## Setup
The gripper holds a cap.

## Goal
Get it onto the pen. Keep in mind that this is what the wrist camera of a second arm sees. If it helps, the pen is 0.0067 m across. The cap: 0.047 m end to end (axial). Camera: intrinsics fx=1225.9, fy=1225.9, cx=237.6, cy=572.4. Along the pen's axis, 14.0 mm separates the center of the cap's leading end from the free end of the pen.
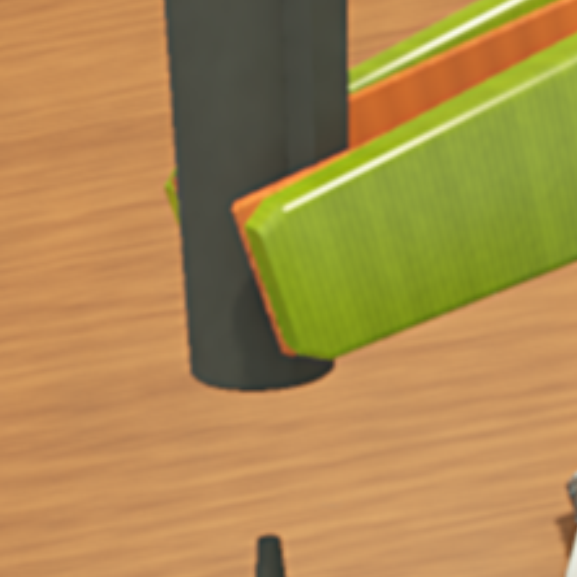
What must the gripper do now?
It's lined up and straight, so push it straight on.
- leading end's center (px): (262,370)
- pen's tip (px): (268,539)
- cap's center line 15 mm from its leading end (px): (253,163)
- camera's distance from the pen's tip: 9.9 cm
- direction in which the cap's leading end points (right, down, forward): [0.05, 0.90, 0.44]
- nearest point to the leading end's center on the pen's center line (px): (261,370)
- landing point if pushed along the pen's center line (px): (269,539)
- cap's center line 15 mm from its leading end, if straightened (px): (253,163)
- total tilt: 0°
